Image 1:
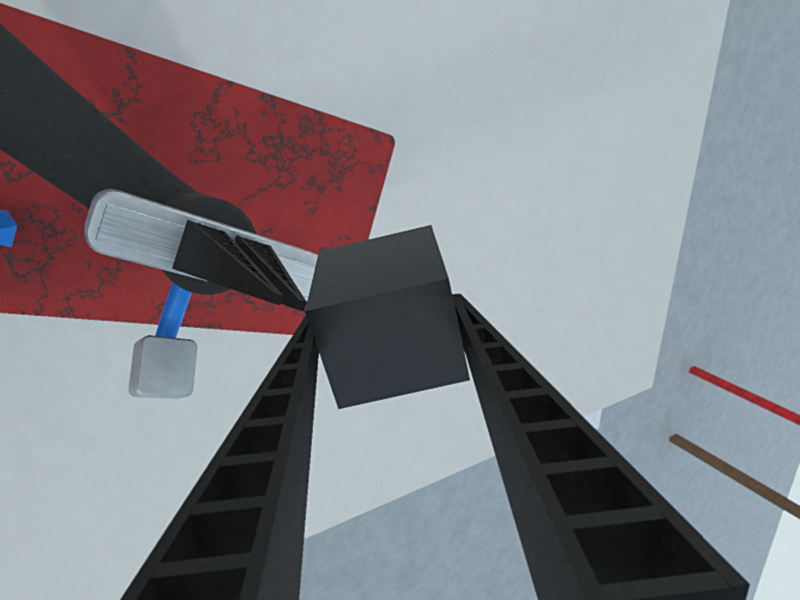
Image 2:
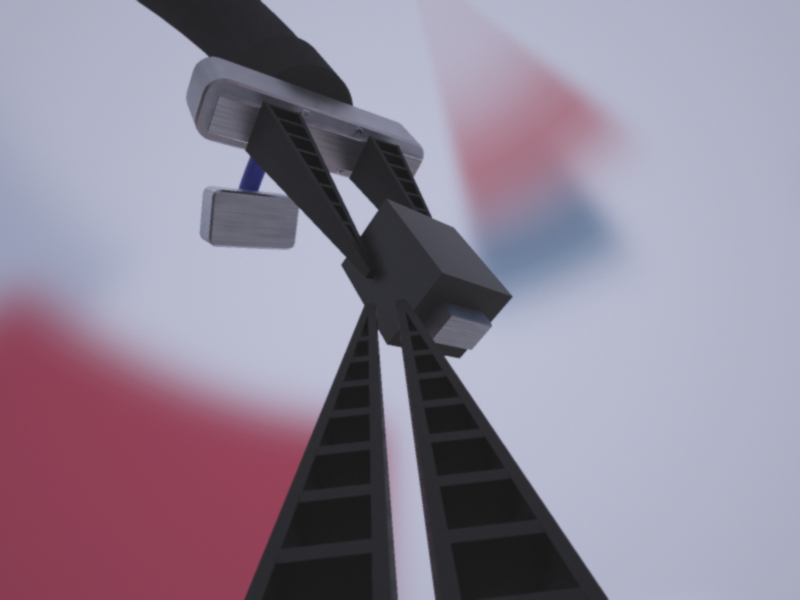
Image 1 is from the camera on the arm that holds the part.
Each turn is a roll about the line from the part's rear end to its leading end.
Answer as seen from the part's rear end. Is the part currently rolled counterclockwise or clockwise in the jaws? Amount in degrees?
Counterclockwise, 8.2 degrees
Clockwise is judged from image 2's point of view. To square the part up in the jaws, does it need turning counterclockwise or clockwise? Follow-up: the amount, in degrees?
Counterclockwise, 8.2 degrees
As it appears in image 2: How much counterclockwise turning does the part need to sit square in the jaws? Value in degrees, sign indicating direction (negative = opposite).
8.2
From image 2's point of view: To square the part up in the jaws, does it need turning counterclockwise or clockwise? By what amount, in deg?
Counterclockwise, 8.2 degrees
